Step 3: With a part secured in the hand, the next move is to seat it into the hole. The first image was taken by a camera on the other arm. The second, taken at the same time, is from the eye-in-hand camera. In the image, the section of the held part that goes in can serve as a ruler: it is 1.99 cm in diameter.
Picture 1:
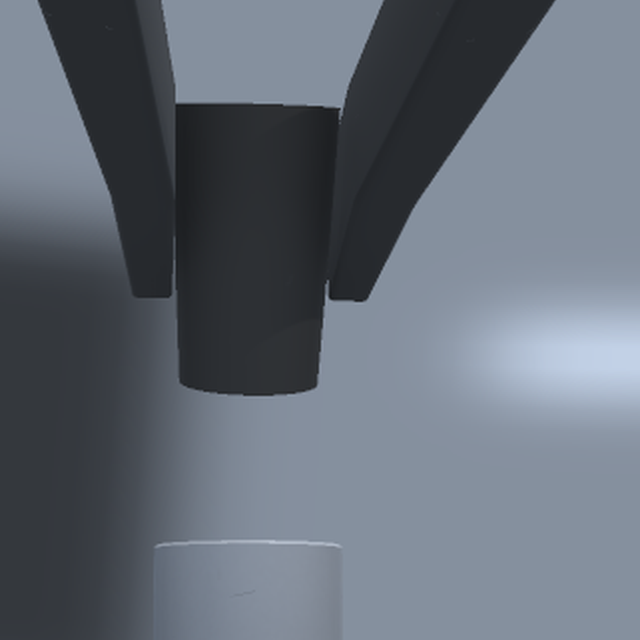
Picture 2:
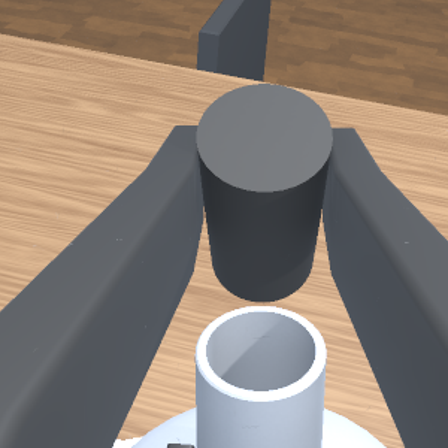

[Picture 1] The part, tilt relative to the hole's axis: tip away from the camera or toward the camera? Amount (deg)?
Away, 21°
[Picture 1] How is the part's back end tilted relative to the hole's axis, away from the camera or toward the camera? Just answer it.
Toward
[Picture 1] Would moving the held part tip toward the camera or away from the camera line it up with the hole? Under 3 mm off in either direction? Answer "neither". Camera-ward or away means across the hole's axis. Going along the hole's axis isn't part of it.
neither
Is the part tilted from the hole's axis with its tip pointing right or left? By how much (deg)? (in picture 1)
Left, 2°
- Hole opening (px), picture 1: (248, 545)
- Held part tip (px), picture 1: (248, 382)
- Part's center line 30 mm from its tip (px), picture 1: (254, 144)
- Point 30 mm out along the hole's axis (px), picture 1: (248, 319)
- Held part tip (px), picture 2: (262, 255)
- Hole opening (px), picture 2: (261, 349)
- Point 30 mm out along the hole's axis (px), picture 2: (263, 215)
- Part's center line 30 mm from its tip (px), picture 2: (264, 153)
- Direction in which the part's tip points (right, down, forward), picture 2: [-0.03, 0.73, 0.69]
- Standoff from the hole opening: 21.6 mm
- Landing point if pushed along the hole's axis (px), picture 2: (261, 349)
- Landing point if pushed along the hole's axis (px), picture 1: (248, 545)
